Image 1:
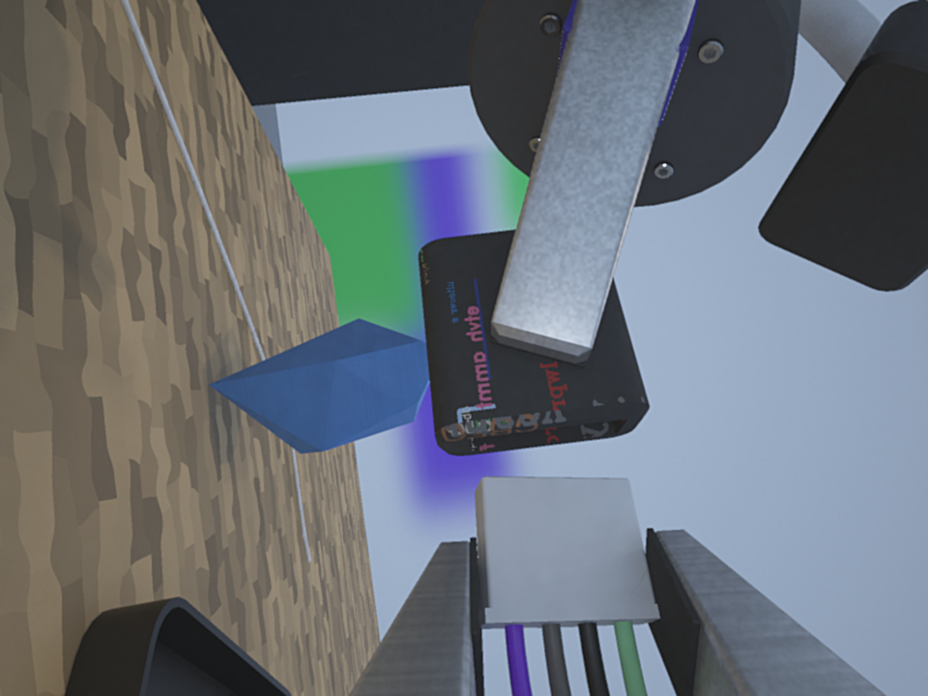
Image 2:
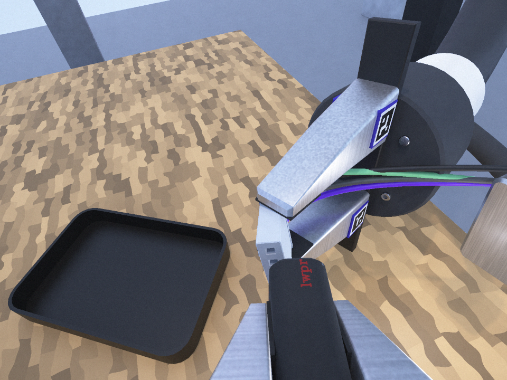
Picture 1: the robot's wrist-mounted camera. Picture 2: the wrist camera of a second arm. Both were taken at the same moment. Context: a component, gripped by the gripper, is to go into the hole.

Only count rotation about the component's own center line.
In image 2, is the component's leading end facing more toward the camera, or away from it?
Toward
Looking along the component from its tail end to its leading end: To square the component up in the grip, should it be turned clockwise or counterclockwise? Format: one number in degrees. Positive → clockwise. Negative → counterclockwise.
-11
